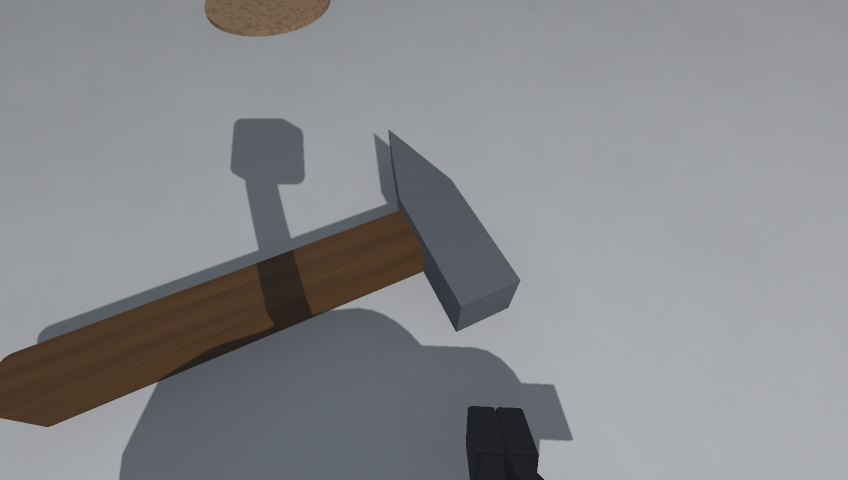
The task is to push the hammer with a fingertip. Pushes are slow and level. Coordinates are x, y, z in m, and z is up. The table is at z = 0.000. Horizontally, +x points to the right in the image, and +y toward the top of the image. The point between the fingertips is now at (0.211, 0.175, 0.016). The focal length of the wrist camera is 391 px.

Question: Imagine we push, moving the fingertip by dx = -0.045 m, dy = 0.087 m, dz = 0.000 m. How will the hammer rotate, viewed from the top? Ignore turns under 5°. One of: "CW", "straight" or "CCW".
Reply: CW

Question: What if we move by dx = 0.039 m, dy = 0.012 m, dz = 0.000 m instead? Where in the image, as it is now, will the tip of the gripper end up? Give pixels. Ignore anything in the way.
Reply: (597, 389)
